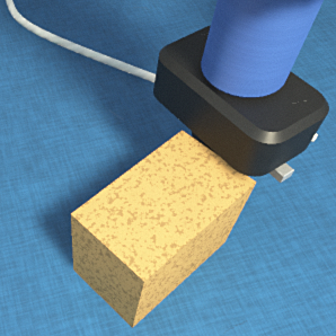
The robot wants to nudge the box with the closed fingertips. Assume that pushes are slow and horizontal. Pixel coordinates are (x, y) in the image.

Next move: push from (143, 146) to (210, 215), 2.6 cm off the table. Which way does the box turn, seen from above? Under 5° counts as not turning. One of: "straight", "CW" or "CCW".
CW
